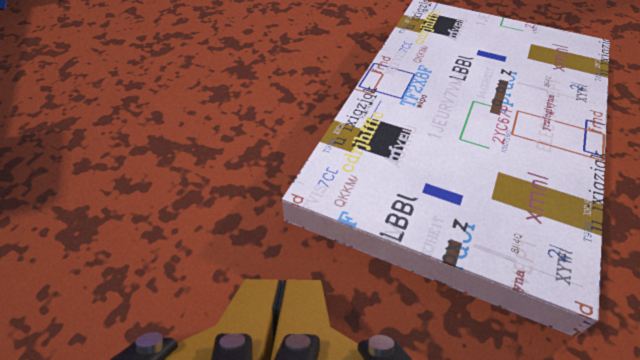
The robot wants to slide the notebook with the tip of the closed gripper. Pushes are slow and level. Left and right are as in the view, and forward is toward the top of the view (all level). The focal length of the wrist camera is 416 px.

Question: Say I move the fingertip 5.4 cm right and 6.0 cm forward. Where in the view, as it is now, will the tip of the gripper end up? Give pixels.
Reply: (445, 139)

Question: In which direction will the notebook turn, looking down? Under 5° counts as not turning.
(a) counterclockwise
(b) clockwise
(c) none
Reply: c

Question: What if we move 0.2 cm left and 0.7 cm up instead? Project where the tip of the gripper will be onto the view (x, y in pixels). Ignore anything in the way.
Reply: (273, 289)
